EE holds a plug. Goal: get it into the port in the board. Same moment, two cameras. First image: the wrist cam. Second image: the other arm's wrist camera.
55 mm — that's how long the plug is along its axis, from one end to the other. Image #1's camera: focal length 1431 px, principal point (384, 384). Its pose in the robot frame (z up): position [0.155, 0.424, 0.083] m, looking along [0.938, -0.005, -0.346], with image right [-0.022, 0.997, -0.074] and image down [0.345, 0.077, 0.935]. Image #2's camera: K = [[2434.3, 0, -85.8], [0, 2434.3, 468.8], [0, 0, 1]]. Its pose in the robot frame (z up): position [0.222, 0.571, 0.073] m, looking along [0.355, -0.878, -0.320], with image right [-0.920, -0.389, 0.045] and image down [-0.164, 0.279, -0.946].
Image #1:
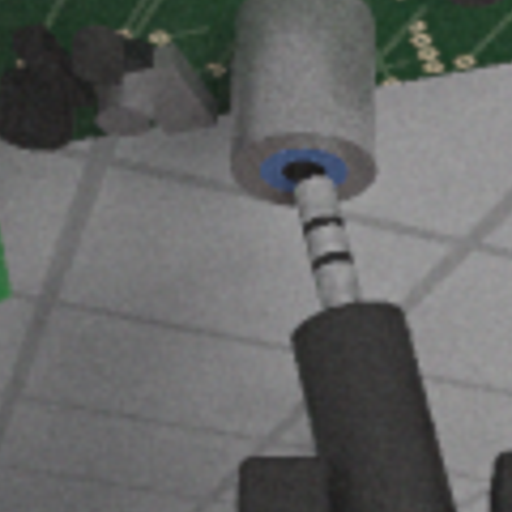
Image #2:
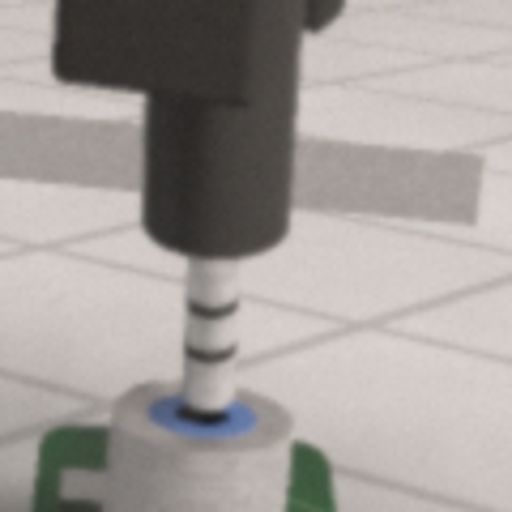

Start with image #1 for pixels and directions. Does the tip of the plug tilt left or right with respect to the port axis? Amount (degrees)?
Left, 12.0°

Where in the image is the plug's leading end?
(312, 183)

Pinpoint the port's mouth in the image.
(304, 171)

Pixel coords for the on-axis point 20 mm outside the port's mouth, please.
(303, 387)

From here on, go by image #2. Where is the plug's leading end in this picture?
(207, 401)

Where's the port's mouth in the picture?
(202, 415)

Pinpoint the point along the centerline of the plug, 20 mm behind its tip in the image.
(219, 140)

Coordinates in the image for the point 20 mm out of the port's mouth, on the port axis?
(227, 134)

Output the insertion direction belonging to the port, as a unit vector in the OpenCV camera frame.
[-0.04, 0.91, 0.41]

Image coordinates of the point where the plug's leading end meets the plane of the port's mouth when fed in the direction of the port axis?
(205, 420)

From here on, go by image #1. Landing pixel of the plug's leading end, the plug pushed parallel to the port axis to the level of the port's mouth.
(312, 168)
